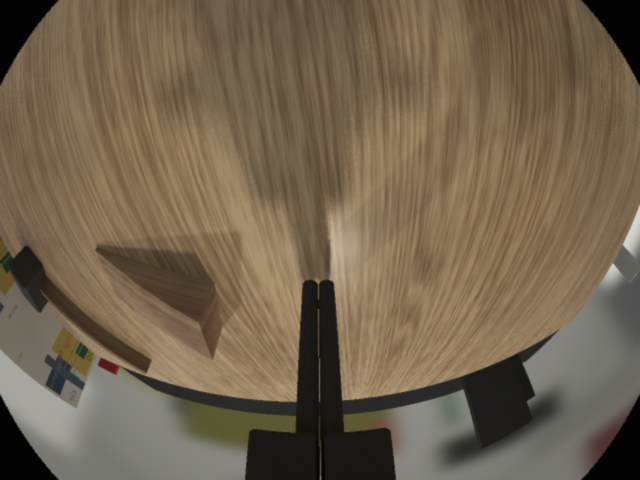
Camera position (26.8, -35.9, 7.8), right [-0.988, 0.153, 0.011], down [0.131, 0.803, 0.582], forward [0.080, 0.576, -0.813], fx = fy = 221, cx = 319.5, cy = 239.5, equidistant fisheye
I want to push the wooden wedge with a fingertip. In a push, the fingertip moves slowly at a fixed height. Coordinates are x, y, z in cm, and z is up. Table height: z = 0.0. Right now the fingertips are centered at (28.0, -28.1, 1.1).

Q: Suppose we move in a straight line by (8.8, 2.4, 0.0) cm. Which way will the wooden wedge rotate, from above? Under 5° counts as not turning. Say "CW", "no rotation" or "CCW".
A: CW
